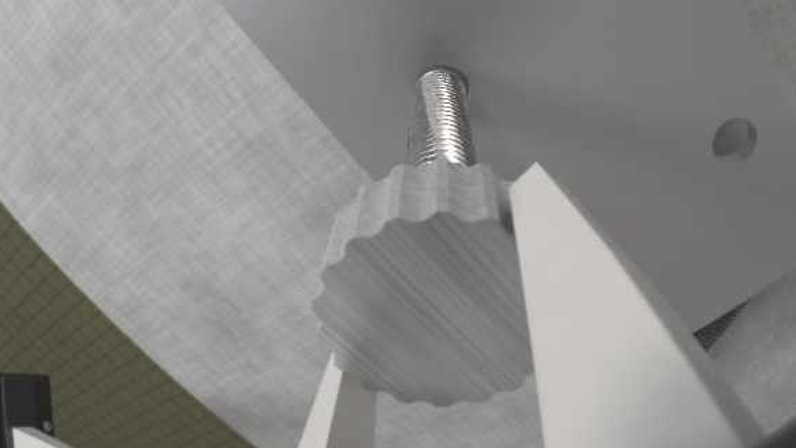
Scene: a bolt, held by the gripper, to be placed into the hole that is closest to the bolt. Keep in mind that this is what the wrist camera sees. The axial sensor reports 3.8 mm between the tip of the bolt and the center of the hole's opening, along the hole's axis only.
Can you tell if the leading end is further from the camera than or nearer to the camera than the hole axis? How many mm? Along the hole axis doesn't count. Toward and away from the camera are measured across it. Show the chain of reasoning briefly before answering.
Leading end at [440, 94], hole at [441, 93]
Gap along the axis ≈ 3.8 mm
Pushed straight in, it lands at [440, 90]
Its miss has a component of 2.4 px nearer to the camera
Scale that way ≈ 3.2 px/mm
Offset = 2.4 / 3.2 = 0.7 mm
Answer: 0.7 mm nearer
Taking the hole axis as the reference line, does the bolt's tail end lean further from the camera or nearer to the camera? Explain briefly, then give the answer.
Leading end at [440, 94]
50 mm back along its center line: [440, 174]
If it were straight, that would be at [440, 166]
The difference has a component of 7.9 px further from the camera
At about 4.26 px/mm, that's 7.9 / 4.26 = 1.9 mm
Its tail end leans asin(1.9 / 50) = 2° that way, so its leading end points nearer to the camera
Answer: further
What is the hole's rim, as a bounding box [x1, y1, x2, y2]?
[412, 64, 470, 120]
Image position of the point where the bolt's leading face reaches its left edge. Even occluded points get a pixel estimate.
[415, 95]
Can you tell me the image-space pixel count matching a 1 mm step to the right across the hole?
3.4
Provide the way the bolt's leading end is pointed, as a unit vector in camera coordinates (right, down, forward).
[0.00, -0.49, 0.87]
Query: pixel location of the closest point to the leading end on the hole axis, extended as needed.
[441, 97]
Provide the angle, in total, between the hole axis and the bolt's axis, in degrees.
2
